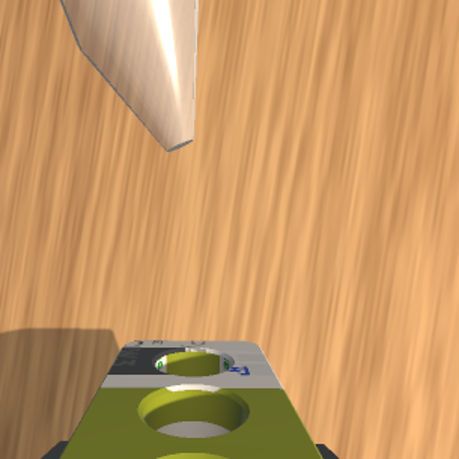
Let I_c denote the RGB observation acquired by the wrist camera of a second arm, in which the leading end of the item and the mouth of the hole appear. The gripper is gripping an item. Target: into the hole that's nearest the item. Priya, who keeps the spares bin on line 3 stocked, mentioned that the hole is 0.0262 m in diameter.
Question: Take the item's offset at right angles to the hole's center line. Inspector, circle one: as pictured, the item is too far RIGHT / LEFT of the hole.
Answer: Left
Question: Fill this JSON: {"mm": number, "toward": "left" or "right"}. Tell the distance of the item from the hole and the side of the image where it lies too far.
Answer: {"mm": 3, "toward": "left"}
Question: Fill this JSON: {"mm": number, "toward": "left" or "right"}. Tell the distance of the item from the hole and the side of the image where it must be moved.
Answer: {"mm": 3, "toward": "right"}
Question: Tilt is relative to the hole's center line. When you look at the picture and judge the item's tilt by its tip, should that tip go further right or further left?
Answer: The tip should go further left.
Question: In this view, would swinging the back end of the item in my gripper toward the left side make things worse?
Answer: Yes
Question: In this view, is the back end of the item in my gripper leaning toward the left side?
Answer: Yes
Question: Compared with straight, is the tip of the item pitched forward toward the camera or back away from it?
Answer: The tip is pitched back away from the camera.
